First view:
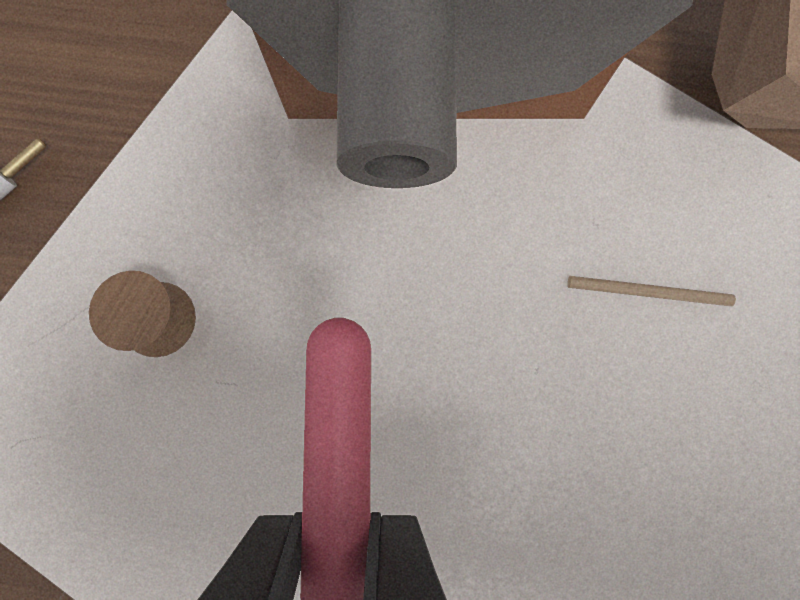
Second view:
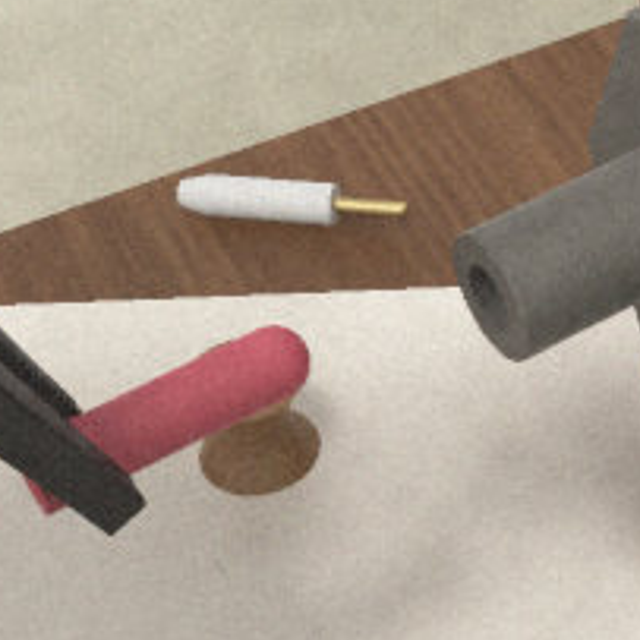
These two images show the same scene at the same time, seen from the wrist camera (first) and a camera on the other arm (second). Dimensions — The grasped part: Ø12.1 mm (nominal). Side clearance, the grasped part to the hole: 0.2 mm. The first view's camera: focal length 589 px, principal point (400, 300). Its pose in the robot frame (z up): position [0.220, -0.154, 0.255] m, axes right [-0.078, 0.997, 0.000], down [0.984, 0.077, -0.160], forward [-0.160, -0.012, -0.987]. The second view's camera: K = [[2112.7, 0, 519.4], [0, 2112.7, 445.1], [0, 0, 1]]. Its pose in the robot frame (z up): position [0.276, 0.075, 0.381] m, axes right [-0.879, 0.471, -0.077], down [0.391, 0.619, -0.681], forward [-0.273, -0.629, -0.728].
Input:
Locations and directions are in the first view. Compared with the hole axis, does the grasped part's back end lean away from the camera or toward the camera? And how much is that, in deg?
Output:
0°
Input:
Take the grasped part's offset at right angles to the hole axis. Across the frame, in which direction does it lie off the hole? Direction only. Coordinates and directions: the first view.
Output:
left
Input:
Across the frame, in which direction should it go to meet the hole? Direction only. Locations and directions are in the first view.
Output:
right
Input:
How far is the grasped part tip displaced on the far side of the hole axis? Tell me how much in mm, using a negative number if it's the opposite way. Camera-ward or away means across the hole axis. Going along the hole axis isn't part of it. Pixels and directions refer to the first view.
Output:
2.8
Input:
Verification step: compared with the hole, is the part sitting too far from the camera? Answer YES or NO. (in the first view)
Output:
YES
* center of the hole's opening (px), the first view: (396, 168)
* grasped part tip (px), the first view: (339, 318)
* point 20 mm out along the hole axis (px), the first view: (396, 270)
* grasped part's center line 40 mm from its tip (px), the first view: (336, 542)
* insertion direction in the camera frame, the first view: [0.00, -0.99, 0.16]
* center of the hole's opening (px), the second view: (489, 299)
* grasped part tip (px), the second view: (305, 346)
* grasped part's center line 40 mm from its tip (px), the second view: (82, 456)
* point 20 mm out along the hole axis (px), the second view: (383, 351)
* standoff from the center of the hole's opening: 28.7 mm
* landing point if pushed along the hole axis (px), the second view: (456, 273)
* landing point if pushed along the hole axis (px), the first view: (341, 172)
